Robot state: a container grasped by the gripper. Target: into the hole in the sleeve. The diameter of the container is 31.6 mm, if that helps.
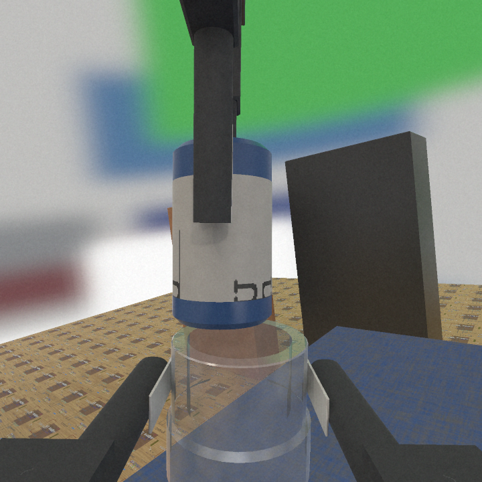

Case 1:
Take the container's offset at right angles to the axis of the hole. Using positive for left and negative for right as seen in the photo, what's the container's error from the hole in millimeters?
+5.6 mm

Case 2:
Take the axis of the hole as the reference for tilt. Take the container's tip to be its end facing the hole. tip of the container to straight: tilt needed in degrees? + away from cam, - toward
+4.0°

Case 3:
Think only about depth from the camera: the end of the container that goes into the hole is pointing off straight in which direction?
Toward the camera

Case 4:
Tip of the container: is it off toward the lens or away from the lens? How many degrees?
Toward the lens, 4.0°
